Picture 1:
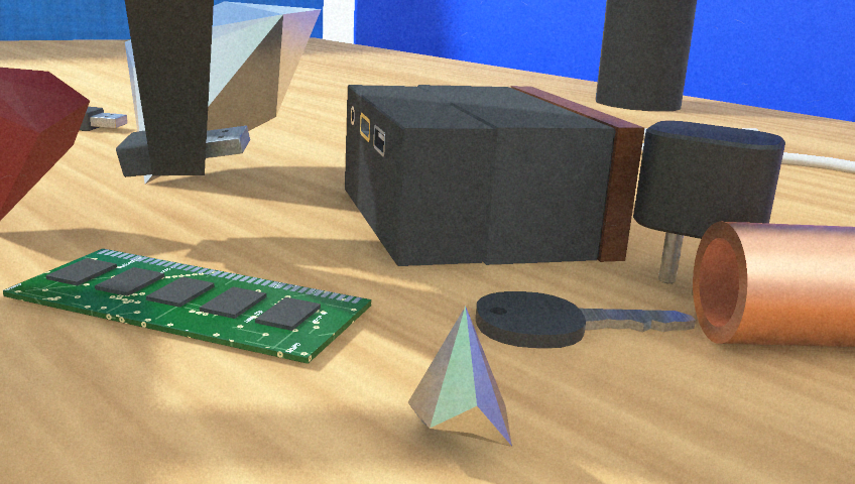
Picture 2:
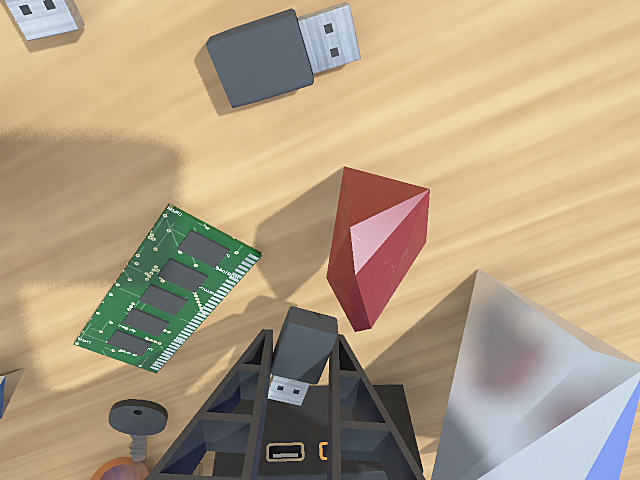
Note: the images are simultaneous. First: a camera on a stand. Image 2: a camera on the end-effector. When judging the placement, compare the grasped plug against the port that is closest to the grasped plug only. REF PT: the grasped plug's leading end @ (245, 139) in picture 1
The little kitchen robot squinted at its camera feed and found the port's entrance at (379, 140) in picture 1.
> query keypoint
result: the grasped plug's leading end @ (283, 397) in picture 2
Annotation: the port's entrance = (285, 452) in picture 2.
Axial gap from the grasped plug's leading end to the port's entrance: 38 mm
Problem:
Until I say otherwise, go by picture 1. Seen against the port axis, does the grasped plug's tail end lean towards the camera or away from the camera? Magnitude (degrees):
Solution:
Away, 17 degrees
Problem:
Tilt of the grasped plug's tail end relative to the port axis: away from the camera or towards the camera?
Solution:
Away
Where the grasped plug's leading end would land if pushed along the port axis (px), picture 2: (282, 453)
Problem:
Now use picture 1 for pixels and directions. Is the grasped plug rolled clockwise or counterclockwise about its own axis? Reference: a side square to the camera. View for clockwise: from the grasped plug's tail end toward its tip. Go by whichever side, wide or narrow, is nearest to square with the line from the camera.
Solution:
Clockwise
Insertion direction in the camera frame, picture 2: [-0.07, 0.79, 0.61]
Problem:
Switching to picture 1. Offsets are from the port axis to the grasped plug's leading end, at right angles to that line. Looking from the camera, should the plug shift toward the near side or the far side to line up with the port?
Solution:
Far side
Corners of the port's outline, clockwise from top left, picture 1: (374, 127), (384, 136), (383, 153), (374, 144)
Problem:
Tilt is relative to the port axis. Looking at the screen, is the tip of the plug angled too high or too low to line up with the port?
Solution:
Too high
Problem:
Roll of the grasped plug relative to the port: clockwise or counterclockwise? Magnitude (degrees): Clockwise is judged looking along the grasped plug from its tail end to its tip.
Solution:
Clockwise, 5 degrees
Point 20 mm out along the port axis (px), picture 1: (310, 140)
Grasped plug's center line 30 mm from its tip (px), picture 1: (138, 153)
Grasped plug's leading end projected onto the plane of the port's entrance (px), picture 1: (380, 139)
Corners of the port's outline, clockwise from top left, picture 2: (269, 445), (301, 445), (301, 458), (268, 459)
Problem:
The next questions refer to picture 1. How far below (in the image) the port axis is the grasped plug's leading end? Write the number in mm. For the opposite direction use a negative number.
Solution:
0
